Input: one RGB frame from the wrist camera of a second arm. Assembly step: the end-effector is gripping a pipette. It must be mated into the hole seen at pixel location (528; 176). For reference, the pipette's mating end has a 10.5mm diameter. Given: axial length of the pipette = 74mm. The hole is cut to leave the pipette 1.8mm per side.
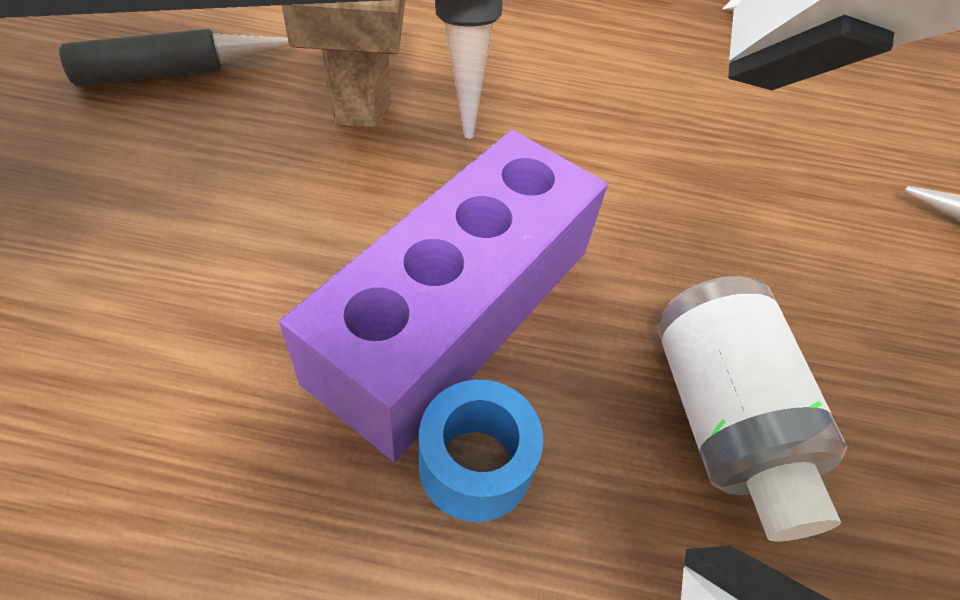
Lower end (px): [468, 136]
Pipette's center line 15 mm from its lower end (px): [468, 72]
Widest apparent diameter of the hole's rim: 54 px
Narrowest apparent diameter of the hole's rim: 37 px
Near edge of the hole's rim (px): [526, 195]
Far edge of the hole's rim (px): [530, 158]
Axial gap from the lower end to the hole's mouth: 16.1 mm
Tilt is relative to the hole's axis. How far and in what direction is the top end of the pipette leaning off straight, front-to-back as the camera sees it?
15° away from the camera
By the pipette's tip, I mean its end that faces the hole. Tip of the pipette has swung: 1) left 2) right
2
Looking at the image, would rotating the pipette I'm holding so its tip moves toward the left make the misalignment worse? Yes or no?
No
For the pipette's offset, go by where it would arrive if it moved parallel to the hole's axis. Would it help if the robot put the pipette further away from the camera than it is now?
Yes
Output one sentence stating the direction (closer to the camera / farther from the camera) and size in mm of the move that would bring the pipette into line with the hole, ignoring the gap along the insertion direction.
Move it 6.7 mm farther from the camera.
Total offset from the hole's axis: 17.2 mm
